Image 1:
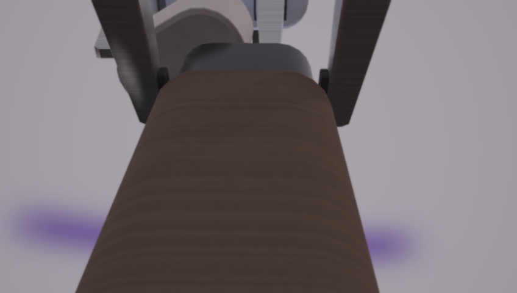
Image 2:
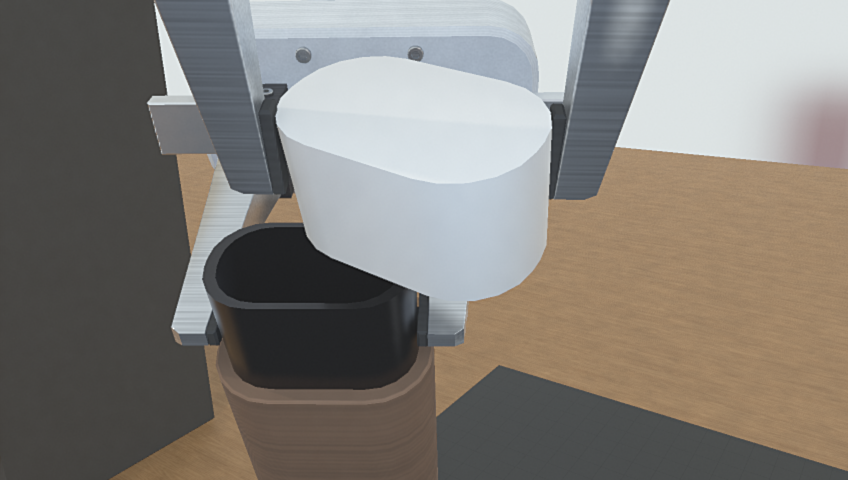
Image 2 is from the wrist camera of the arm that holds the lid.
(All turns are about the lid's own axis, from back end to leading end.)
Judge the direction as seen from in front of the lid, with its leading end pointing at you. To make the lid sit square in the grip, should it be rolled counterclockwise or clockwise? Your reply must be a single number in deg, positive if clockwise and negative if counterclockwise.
30
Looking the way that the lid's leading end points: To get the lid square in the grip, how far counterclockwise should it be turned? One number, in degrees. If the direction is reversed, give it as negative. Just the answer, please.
30
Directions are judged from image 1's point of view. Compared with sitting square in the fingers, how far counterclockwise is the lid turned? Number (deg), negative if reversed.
30
